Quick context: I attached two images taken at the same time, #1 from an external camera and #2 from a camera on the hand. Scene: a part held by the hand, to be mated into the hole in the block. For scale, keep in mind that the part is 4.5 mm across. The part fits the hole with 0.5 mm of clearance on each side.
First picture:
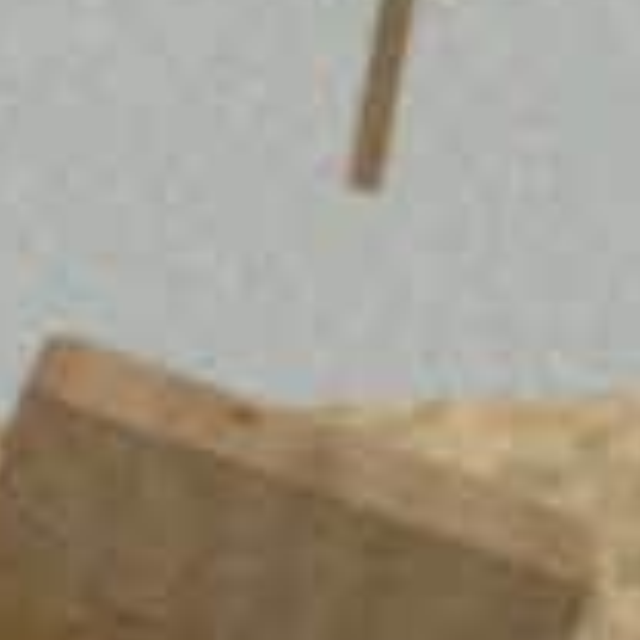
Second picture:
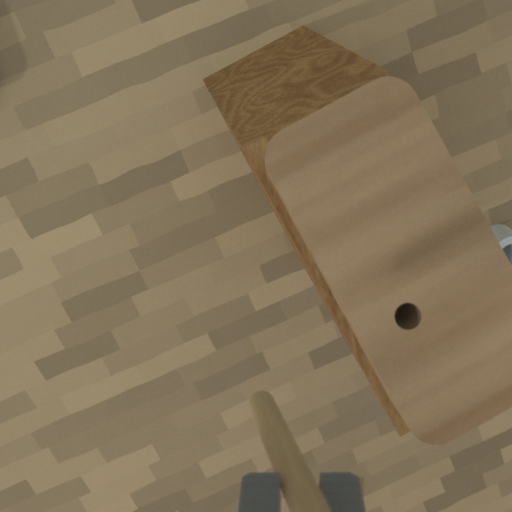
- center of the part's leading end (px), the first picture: (363, 187)
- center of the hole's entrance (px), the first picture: (244, 416)
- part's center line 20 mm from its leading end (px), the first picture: (390, 37)
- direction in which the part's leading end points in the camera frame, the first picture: [-0.17, 0.94, 0.30]
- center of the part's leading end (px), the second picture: (261, 403)
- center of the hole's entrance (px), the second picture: (407, 316)
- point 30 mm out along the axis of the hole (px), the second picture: (444, 344)
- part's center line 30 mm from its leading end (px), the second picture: (301, 491)
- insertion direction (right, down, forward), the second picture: [-0.01, 0.05, 1.00]
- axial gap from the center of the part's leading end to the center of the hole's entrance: 26.5 mm
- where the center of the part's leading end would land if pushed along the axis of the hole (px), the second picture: (261, 367)
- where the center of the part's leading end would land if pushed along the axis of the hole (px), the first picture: (294, 377)

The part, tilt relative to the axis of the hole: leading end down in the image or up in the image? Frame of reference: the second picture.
up

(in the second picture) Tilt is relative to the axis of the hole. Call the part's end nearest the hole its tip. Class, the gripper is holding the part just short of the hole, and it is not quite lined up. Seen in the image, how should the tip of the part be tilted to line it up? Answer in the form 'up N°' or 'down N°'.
down 5.7°

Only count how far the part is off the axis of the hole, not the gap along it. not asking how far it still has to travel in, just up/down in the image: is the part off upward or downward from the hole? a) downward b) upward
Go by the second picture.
a

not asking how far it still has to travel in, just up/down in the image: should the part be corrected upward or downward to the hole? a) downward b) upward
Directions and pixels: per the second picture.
b

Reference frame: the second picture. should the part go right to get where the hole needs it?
yes

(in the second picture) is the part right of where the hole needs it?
no
